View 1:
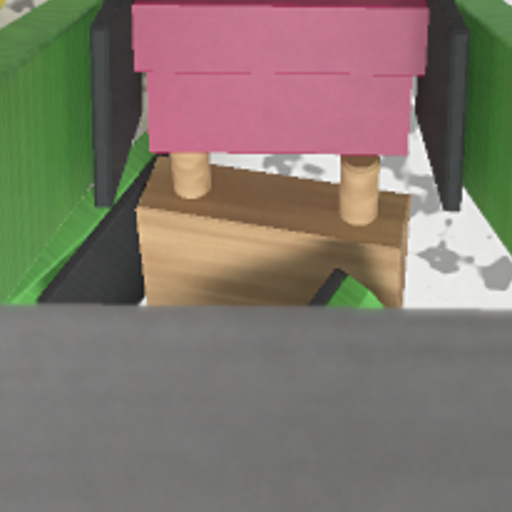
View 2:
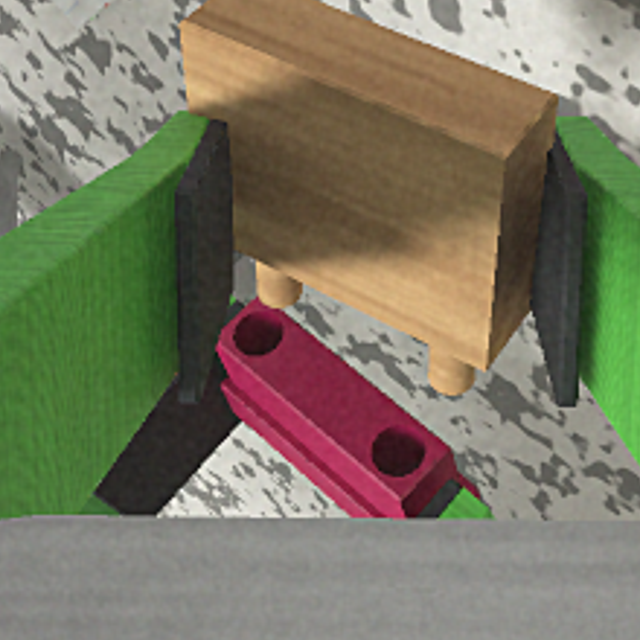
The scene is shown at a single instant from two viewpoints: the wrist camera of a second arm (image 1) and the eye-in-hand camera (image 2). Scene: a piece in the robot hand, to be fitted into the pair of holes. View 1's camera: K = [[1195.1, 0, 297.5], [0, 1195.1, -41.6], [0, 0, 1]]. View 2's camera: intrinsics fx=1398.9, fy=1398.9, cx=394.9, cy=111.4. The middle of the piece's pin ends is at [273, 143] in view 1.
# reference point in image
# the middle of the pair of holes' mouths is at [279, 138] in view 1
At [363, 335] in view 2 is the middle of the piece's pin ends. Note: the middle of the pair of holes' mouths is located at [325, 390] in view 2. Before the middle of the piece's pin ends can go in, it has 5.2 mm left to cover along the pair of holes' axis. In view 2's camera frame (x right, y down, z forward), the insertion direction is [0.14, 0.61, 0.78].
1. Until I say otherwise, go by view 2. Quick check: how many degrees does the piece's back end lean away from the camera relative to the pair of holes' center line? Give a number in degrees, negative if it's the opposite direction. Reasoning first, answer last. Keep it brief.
Leading end at [363, 335]
30 mm back along its center line: [363, 171]
If it were straight, that would be at [321, 211]
The difference has a component of 27.8 px away from the camera
At about 6.84 px/mm, that's 27.8 / 6.84 = 4.1 mm
Its back end leans asin(4.1 / 30) = 8° that way, so its leading end points toward the camera
=> +8
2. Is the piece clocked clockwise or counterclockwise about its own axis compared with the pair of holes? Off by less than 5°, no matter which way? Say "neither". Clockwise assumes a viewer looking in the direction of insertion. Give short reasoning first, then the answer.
Across its leading end, its midline runs from [262, 285] to [471, 389]
Matched to the pair of holes, that would run from [280, 270] to [454, 406]
So it's rolled about 12° counterclockwise
=> Counterclockwise
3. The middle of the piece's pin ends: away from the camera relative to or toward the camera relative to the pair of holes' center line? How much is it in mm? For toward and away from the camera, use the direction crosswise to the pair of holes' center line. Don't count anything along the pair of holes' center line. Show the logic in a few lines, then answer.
View 2: leading end at [363, 335], pair of holes at [325, 390]
View 1: leading end at [273, 143], pair of holes at [279, 138]
Let g be the gap along the axis, d the offset away from view 2's camera, and s the offset to the right in view 2
s ≈ 7.2 mm
In view 2 it looks 4.7 mm out along the axis: 0.48 g + 0.88 d - 0.03 s = 4.7
In view 1 it looks 0.8 mm out along the axis: 0.87 g - 0.22 d - 0.44 s = 0.8
Solving: g = 5.2 mm, d = 2.7 mm
=> 2.7 mm away
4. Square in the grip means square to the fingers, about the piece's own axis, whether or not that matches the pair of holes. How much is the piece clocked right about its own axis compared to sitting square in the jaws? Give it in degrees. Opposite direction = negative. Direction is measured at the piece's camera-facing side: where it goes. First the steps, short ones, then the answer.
Across its leading end, its midline runs from [262, 285] to [471, 389]
Square in the fingers, that would run from [239, 334] to [487, 337]
So it's rolled about 32° left
=> -32
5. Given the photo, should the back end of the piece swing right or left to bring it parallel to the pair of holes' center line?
Left
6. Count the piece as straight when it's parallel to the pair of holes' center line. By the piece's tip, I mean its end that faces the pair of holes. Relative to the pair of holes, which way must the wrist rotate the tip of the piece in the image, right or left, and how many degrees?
Right, 12 degrees
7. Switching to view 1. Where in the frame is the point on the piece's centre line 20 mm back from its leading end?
[275, 231]
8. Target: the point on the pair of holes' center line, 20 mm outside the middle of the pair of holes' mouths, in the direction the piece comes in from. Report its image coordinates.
[277, 253]
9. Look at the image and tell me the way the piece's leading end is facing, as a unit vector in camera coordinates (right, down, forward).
[0.00, -0.81, -0.58]
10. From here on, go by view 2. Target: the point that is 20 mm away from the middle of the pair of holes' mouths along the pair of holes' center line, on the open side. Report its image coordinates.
[296, 316]
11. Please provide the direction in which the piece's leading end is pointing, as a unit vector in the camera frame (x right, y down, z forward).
[-0.02, 0.76, 0.65]
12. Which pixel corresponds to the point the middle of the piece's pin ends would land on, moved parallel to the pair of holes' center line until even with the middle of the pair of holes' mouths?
[369, 354]
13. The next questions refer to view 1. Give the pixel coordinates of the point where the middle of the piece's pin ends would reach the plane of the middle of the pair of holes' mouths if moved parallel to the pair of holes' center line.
[273, 113]
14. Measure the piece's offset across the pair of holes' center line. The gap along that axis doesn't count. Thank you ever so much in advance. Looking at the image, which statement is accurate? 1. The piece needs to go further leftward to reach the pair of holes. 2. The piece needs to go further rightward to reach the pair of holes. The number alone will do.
2
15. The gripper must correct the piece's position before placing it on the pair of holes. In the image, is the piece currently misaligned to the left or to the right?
To the left
